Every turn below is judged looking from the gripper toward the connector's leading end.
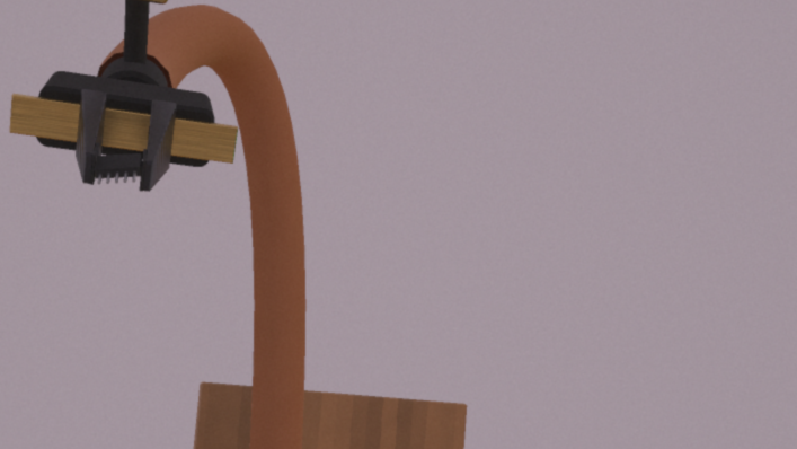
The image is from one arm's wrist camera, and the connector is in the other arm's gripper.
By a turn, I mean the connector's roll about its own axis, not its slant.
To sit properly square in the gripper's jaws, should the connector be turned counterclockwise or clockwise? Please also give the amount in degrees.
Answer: counterclockwise, 13 degrees
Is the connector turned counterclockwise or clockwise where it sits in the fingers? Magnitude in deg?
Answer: clockwise, 13 degrees
